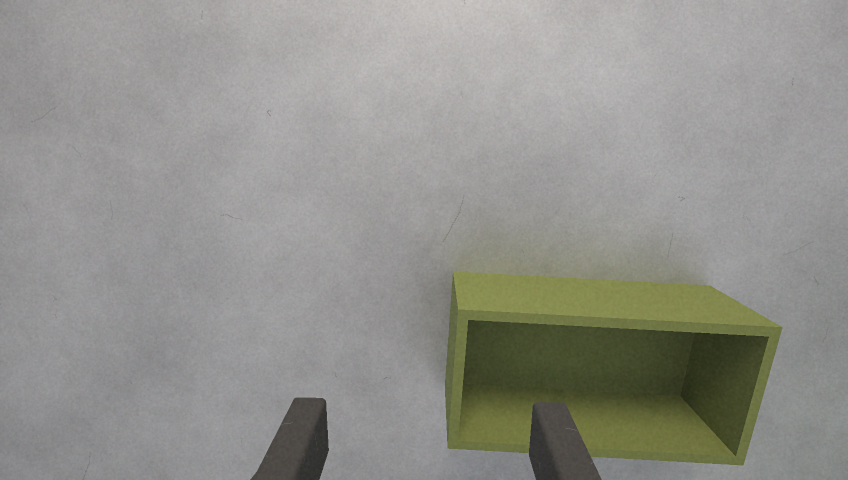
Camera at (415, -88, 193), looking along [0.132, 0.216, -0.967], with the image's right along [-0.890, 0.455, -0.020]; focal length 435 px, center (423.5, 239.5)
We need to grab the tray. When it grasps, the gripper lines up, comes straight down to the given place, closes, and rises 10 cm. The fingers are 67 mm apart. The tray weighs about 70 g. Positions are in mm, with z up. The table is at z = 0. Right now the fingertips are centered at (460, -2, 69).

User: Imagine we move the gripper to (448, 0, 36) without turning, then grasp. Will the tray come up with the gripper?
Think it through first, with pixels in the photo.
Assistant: Open fingertips: (375, 363) and (541, 366)
Their height above the table: 36 mm
Way in: clear.
The fingers overlap it by 8 mm from their tips.
Width at the pads: 4 mm
Once gripped, the pads press on it head-on.
Weight: about 70 g
Center of mass: (584, 356), 58 mm horizontally from the middle of where it's gripped
The pads can hold that.
Answer: Yes

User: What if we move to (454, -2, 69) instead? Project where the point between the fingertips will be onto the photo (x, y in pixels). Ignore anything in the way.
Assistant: (444, 421)
